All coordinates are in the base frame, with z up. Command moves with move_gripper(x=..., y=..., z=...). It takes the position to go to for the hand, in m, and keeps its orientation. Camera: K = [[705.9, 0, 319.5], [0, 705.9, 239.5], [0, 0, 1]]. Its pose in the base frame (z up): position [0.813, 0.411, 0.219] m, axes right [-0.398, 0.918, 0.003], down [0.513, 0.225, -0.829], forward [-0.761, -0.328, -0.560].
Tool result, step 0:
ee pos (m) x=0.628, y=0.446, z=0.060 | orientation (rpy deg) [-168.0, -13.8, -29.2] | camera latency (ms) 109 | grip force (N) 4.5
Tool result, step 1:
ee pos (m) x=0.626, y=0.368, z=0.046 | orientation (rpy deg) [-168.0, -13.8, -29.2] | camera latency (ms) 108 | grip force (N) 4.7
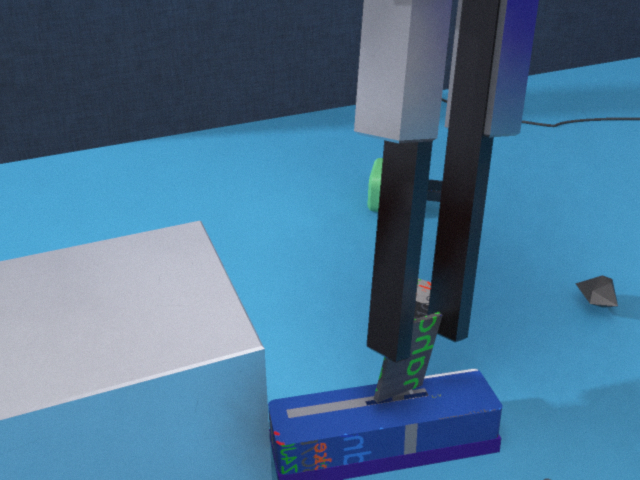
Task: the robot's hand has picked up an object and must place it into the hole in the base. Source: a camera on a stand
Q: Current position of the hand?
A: x=0.626, y=0.368, z=0.046
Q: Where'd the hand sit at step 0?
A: x=0.628, y=0.446, z=0.060
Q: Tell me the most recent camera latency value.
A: 108 ms
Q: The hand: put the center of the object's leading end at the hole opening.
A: move_gripper(x=0.625, y=0.368, z=0.042)
